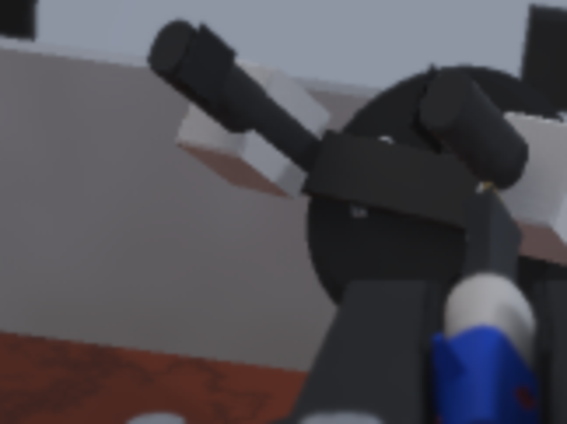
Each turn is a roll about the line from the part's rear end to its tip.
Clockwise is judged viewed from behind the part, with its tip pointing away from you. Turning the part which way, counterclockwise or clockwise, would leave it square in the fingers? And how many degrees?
32 degrees clockwise
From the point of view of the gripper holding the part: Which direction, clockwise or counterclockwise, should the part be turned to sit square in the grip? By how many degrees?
32 degrees clockwise
